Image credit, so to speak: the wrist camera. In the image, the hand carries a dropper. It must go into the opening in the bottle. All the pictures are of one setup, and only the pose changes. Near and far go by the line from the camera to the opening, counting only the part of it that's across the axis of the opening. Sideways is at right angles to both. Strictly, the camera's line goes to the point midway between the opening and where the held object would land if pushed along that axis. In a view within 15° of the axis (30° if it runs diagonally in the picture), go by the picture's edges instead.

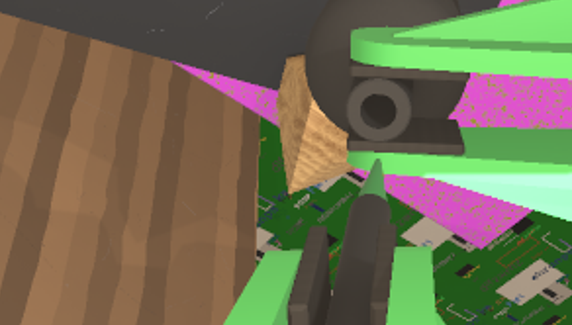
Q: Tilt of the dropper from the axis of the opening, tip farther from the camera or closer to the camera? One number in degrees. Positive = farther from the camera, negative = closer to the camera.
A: 0
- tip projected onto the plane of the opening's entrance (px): (380, 144)

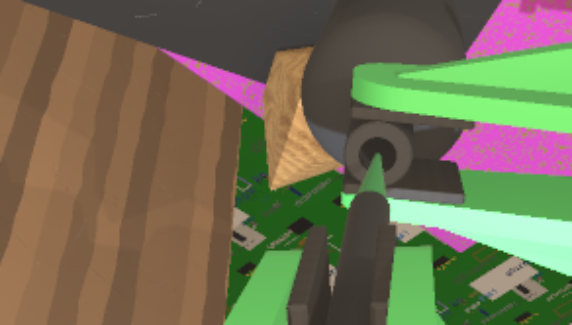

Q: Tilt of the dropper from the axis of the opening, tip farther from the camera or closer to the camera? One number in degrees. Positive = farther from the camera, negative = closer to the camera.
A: 0
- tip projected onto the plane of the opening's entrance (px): (377, 155)

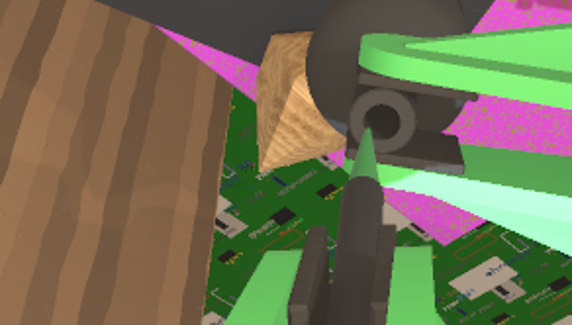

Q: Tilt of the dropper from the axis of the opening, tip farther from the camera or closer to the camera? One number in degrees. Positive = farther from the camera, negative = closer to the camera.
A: -4
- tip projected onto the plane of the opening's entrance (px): (369, 122)

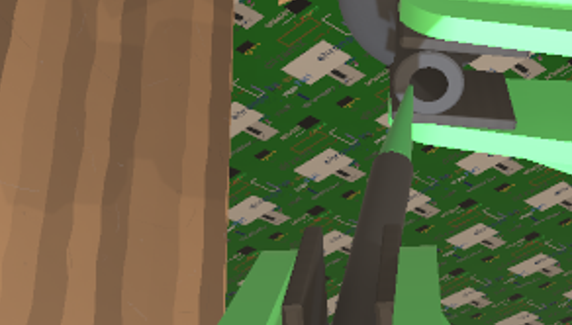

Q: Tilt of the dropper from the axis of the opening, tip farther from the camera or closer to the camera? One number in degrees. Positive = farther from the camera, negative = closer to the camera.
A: 0
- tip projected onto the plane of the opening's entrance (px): (410, 87)

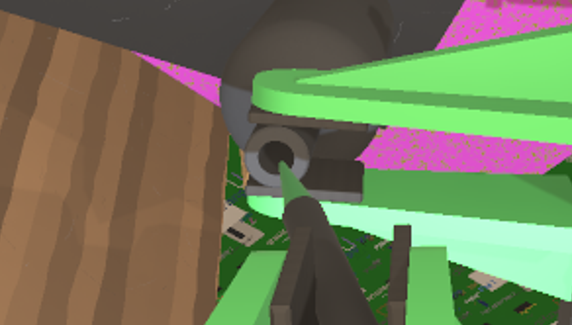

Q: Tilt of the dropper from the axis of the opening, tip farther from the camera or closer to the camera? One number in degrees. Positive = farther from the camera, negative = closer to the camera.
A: 7
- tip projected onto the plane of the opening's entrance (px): (290, 144)

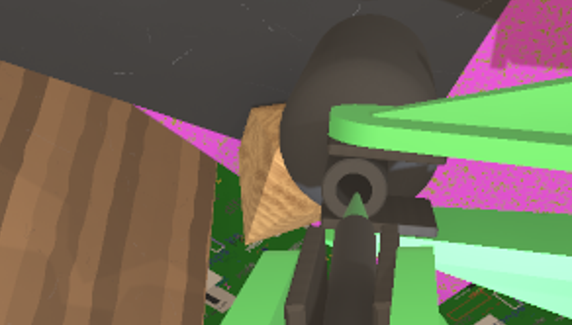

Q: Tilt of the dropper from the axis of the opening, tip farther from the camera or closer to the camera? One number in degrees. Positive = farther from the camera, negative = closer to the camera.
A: 4
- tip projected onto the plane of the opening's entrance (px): (358, 185)

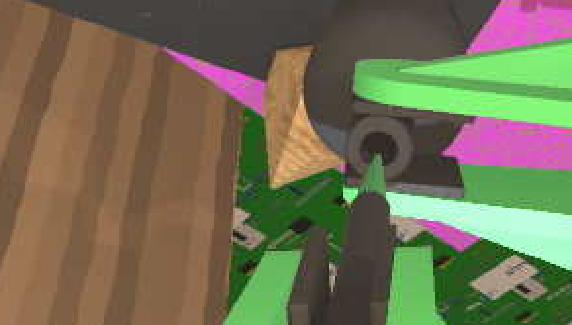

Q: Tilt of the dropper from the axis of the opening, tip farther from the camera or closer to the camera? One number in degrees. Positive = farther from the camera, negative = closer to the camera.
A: 0
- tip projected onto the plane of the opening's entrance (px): (378, 152)

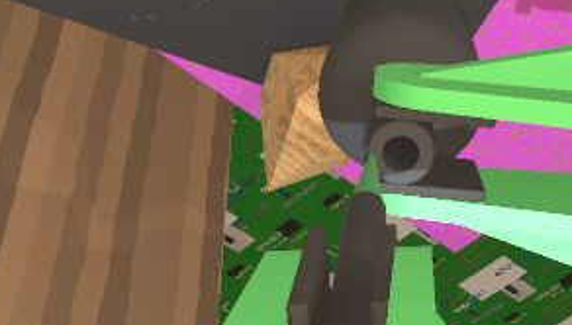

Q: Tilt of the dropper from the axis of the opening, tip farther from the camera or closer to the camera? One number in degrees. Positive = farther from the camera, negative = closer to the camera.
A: 0
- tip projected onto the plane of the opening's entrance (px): (372, 151)
